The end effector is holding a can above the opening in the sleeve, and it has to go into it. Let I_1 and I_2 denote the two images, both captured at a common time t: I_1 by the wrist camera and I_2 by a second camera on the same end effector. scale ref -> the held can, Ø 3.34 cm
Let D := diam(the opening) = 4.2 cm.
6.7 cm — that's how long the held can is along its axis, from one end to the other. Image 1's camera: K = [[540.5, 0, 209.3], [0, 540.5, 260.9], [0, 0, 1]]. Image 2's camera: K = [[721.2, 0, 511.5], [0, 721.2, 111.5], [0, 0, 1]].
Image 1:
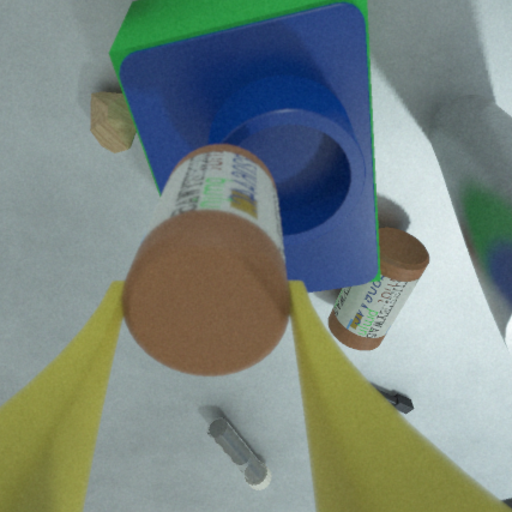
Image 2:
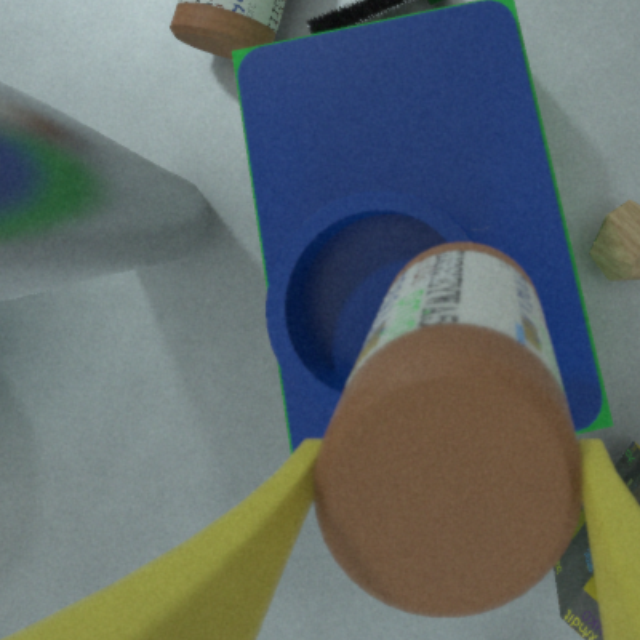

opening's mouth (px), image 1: (285, 184)
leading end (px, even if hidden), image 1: (221, 196)
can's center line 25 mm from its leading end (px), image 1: (216, 229)
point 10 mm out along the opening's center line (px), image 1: (287, 202)
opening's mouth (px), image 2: (376, 302)
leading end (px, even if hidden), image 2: (462, 317)
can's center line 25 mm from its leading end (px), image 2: (459, 362)
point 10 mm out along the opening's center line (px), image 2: (368, 304)
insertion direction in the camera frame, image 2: [0.00, 0.21, 0.98]
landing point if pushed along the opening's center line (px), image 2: (465, 314)
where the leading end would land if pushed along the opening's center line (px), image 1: (221, 177)
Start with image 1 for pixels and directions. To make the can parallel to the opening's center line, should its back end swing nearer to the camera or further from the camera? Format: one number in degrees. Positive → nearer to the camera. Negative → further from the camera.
-14.1
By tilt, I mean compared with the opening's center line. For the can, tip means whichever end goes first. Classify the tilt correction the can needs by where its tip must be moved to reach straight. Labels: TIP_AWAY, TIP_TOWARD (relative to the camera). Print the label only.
TIP_TOWARD
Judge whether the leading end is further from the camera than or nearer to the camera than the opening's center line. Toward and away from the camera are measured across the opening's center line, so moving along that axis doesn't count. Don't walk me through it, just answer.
nearer
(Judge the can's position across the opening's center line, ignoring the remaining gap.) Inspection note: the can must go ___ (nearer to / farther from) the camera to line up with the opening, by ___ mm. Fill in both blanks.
Farther from, 4.6 mm
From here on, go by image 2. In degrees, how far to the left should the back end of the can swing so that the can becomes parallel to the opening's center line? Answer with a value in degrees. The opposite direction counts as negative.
2.4
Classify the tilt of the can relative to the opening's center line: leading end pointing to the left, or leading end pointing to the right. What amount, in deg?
2.4 deg left
